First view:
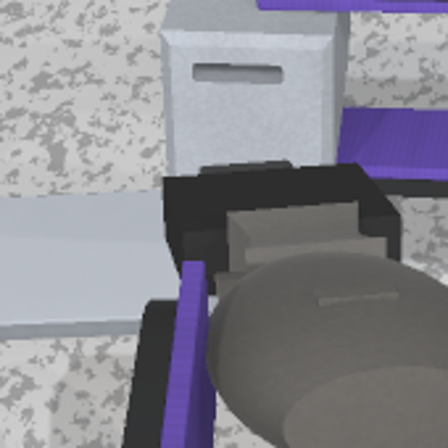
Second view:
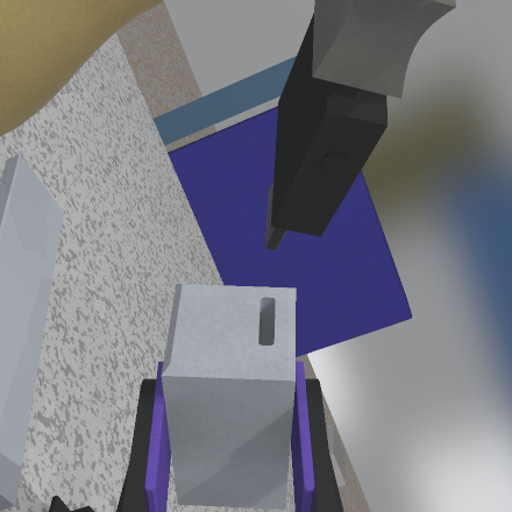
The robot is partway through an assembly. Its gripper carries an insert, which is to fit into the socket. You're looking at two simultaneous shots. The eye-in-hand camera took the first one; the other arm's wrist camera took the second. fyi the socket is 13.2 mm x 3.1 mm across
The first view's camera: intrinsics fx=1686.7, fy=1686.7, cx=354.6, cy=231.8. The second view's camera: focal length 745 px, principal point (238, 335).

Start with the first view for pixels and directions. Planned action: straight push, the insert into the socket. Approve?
No. Tilt the insert's rear end 11 deg left and 18 deg to the far side, pivoting on its tip. Move the insert 0.0039 m left and 0.0012 m to the far side. Then guide it straight in.

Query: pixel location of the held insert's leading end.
(244, 169)

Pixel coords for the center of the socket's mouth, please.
(237, 73)

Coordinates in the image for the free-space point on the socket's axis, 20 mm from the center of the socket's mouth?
(221, 140)

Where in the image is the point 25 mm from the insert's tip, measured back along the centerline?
(275, 223)

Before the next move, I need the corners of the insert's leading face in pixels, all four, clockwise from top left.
(200, 166), (287, 159), (287, 173), (201, 179)

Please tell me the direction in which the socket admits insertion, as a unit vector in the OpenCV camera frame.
[0.05, -0.53, 0.85]

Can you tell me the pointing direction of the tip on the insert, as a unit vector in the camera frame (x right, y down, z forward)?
[-0.21, -0.29, 0.94]

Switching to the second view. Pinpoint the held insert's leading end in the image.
(272, 221)

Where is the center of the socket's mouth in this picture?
(267, 320)

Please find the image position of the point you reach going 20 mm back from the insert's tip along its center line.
(310, 142)

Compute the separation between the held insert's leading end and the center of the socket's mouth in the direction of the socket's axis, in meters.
0.0283 m

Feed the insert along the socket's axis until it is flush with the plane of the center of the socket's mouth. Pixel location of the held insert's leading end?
(268, 335)

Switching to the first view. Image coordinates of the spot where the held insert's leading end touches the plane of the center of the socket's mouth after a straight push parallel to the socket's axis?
(265, 72)
